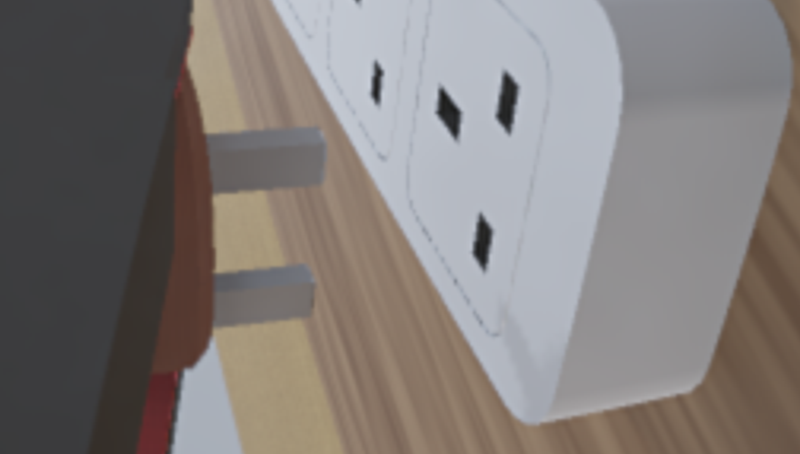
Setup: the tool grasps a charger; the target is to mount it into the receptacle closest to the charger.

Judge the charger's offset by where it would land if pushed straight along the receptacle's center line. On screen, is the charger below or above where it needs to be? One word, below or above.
below
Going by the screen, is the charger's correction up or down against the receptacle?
The correction is up on the screen.
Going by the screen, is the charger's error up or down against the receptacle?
The error is down on the screen.
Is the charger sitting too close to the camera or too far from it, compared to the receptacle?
Too far
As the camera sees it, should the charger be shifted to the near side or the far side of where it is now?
the near side
